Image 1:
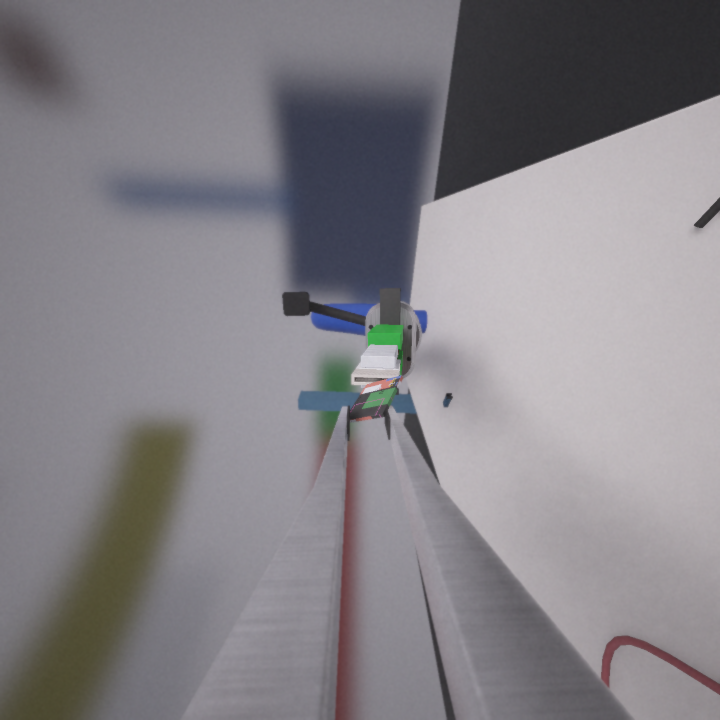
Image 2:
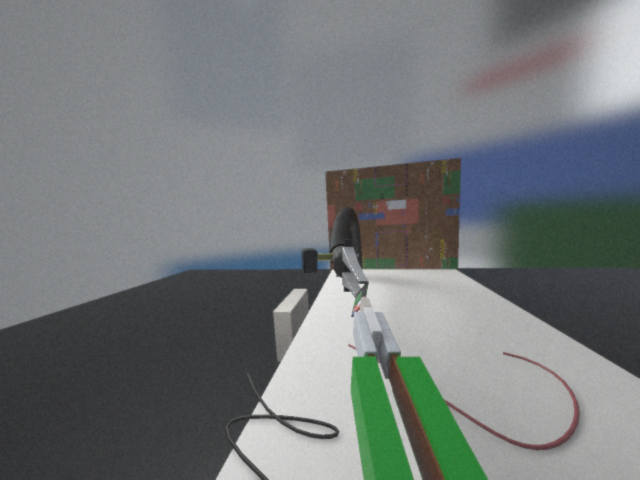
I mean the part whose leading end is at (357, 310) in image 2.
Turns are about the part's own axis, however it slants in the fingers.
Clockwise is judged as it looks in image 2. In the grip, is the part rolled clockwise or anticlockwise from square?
clockwise

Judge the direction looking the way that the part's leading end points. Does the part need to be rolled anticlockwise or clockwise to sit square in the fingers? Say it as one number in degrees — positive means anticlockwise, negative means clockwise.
-31

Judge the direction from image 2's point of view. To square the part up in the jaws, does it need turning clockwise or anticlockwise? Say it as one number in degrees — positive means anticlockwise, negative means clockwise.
31

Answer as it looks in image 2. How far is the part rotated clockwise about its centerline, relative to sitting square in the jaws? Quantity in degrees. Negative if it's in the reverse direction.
31
